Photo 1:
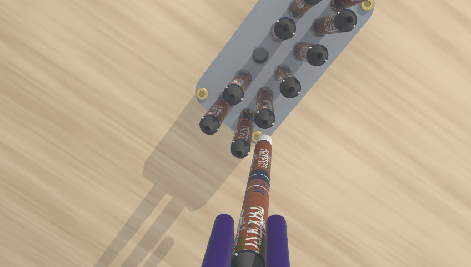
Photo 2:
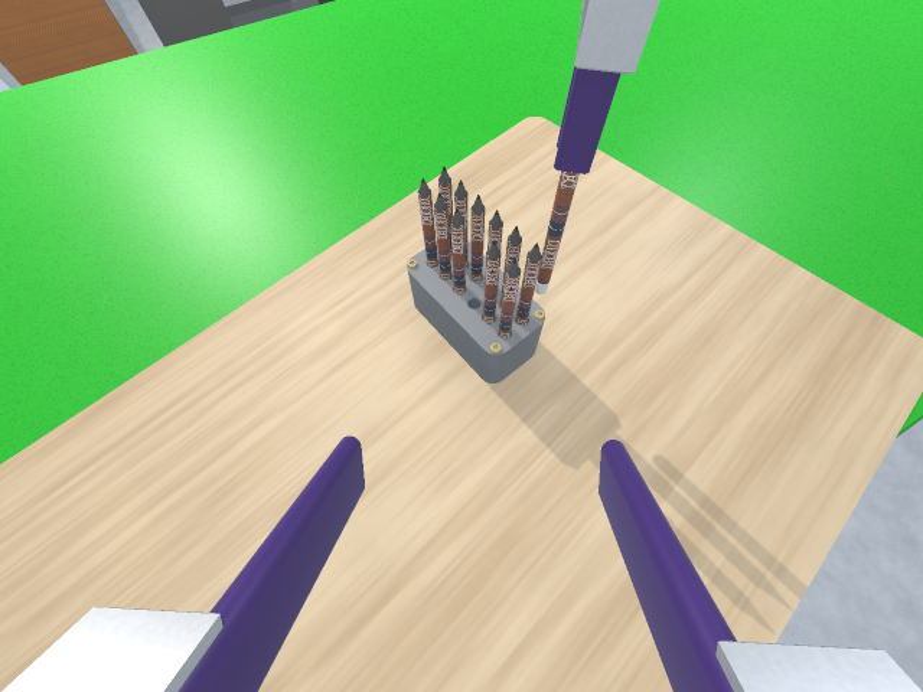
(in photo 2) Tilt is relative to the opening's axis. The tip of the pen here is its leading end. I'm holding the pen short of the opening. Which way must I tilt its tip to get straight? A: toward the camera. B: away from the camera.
A
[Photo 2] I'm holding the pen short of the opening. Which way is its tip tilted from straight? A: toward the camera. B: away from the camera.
B
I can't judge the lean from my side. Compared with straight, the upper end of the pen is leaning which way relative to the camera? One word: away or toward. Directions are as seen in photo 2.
toward
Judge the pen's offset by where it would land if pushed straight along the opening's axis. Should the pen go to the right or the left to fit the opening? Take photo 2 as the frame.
It should go to the left.
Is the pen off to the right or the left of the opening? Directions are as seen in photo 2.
It's off to the right.
